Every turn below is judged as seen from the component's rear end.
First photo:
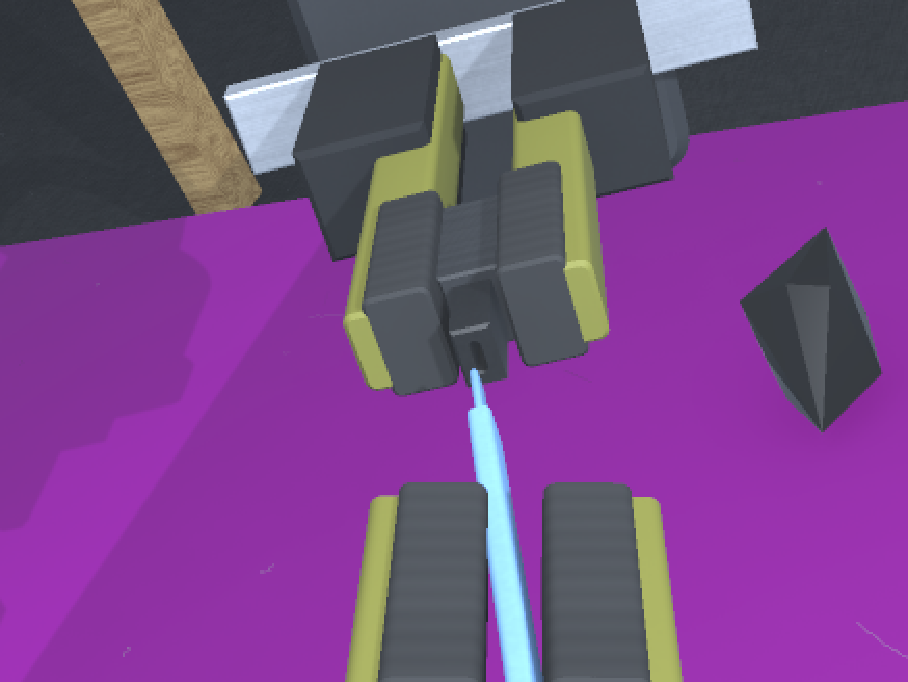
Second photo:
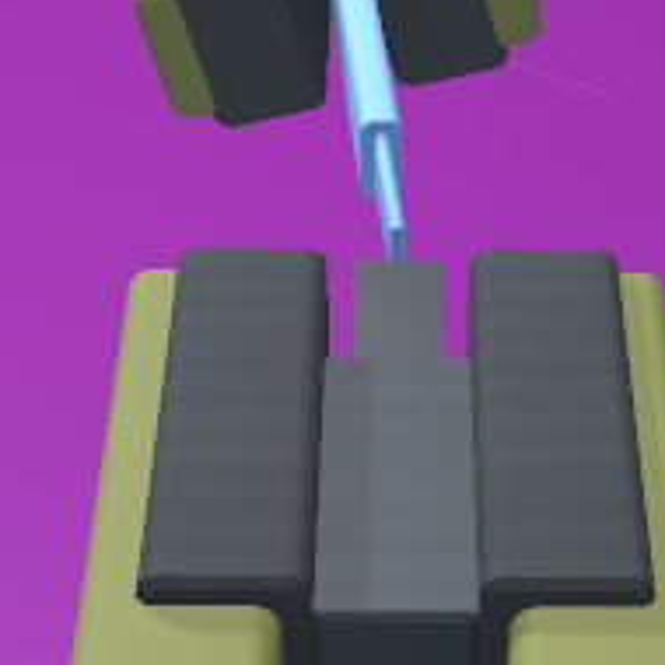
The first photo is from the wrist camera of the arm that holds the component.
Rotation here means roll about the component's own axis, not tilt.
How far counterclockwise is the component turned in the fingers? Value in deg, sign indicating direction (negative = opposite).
15.6
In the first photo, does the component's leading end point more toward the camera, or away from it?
away
